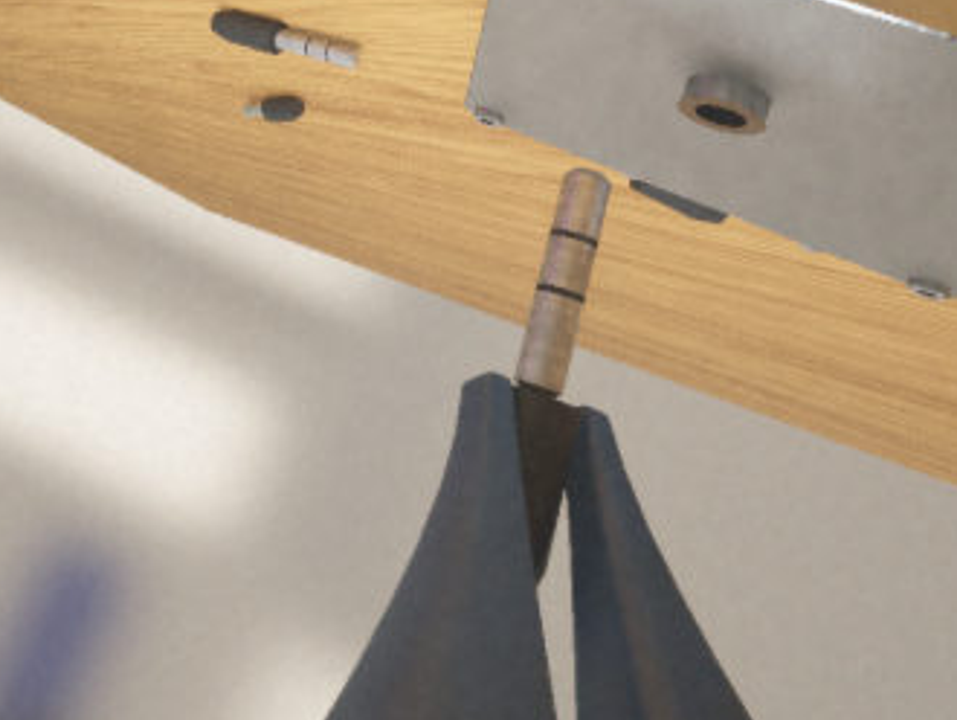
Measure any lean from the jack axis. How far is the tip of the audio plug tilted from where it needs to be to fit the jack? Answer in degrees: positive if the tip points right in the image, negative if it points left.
-6°
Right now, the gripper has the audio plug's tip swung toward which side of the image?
Left
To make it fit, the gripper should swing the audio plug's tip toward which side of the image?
Right
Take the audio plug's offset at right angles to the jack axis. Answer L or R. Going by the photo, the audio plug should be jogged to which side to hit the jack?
R
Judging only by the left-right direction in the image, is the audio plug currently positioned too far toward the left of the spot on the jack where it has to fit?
Yes
